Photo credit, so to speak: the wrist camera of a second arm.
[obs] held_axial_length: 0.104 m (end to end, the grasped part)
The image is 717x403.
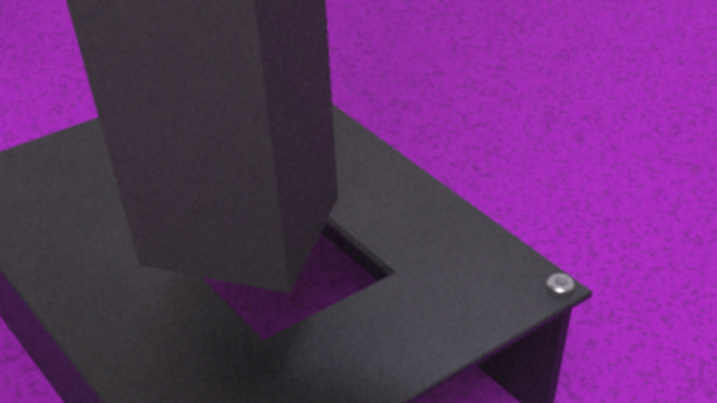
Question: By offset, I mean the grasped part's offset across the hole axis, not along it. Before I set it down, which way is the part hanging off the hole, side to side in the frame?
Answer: Left
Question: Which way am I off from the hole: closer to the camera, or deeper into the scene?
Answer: Closer to the camera.
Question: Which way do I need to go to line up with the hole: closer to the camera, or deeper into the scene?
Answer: Deeper into the scene.
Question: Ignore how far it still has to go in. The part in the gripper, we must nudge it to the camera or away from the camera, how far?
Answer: Away from the camera, 4.5 mm.
